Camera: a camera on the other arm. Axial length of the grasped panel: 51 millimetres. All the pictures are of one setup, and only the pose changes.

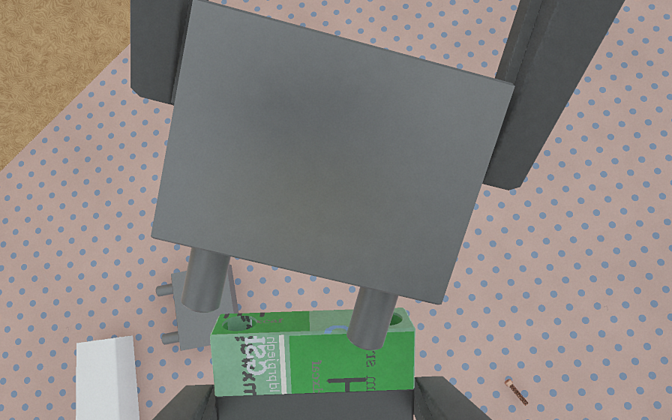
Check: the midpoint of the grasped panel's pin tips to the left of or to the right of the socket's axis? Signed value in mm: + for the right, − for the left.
-6.1
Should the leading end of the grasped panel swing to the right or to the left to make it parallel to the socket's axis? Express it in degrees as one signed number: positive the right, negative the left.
16
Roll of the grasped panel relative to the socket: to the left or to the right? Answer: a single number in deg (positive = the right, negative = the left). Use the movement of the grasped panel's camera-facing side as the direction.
0
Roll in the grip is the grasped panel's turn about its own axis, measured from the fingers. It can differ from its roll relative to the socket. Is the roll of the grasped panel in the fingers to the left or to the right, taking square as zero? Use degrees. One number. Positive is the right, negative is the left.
0
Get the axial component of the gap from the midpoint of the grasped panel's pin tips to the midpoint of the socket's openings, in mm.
5.4

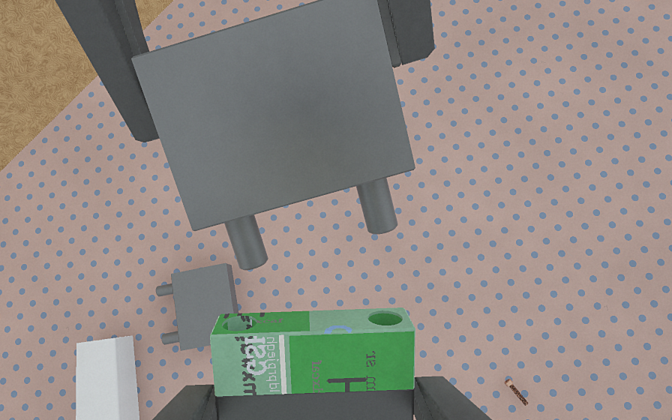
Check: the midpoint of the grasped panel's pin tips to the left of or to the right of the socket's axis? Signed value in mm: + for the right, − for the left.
1.9
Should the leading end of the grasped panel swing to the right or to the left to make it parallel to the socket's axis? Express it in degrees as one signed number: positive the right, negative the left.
-14
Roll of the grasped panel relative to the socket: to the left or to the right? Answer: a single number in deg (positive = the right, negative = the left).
-1
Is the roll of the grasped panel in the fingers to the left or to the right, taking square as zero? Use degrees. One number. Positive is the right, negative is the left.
11
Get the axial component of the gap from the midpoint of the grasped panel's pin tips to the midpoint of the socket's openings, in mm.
13.3

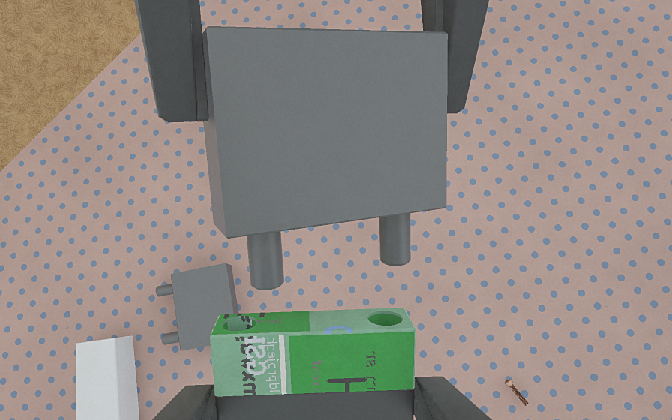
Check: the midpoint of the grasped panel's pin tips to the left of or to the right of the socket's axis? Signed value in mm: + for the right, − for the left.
5.4
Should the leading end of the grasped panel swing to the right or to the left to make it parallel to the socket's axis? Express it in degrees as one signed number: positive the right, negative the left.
-1
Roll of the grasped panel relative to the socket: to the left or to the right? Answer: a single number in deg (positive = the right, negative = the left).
21
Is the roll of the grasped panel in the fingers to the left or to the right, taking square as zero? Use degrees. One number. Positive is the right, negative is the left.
0
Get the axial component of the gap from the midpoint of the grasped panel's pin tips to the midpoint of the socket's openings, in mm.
8.7

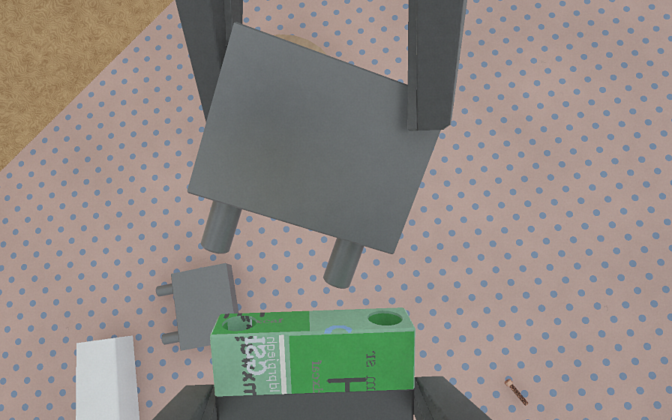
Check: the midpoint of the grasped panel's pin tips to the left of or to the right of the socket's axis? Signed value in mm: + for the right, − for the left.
-8.0
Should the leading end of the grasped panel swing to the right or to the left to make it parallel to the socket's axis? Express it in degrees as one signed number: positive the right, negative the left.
20
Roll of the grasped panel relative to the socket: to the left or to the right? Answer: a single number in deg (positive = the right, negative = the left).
4
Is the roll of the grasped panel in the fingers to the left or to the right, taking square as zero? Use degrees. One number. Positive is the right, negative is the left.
27
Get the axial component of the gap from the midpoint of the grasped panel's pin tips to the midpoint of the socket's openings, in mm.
7.2

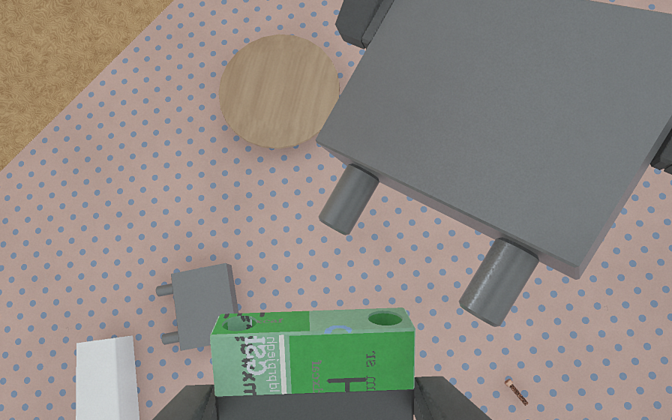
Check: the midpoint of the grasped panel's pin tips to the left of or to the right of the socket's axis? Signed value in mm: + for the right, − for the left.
17.1
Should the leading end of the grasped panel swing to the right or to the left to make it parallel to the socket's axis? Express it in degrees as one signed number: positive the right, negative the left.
31
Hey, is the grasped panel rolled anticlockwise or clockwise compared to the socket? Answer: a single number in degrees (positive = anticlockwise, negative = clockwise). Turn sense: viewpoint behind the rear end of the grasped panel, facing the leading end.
-38
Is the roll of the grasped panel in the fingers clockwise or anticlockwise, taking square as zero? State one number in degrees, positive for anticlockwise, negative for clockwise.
-12
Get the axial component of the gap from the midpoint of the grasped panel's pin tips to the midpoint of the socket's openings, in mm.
16.4

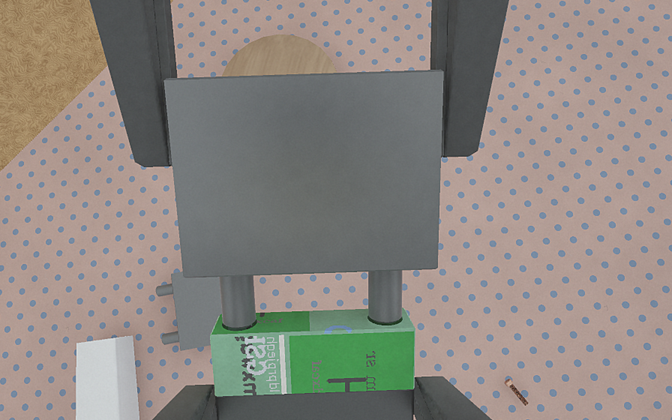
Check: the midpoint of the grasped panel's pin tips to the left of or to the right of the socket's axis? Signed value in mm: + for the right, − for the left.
0.0
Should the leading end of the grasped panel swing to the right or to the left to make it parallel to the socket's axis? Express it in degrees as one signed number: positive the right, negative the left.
0
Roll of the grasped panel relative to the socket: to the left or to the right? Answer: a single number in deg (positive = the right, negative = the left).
0
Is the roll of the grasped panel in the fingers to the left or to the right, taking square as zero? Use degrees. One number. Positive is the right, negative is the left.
0
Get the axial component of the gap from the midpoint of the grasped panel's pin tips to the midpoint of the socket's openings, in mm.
0.2

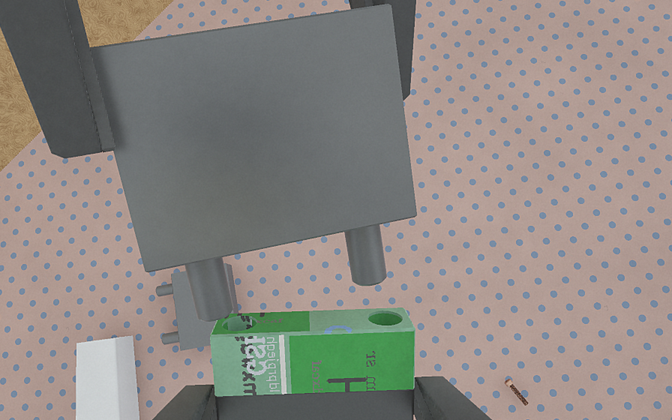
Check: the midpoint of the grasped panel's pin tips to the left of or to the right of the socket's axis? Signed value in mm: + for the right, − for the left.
-3.6
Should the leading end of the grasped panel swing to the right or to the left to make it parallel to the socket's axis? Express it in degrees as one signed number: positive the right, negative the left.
-8
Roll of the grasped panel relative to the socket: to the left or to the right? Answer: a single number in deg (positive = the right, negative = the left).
8
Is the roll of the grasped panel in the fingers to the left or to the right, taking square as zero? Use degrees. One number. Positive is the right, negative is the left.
-20
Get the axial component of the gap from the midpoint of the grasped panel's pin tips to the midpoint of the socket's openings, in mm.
8.0

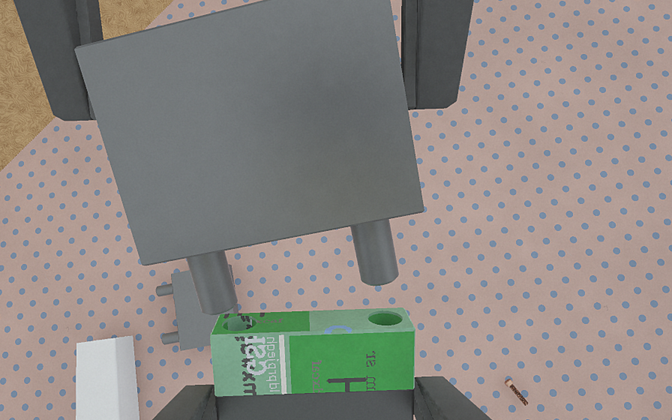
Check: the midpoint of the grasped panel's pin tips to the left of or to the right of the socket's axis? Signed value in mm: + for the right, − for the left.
-2.6
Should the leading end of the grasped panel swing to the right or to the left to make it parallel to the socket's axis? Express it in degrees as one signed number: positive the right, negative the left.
-10
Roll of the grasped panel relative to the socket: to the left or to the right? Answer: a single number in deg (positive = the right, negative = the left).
-4
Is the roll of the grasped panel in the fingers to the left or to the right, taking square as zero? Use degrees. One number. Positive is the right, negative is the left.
0
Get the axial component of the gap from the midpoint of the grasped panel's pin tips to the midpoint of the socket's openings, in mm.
10.1
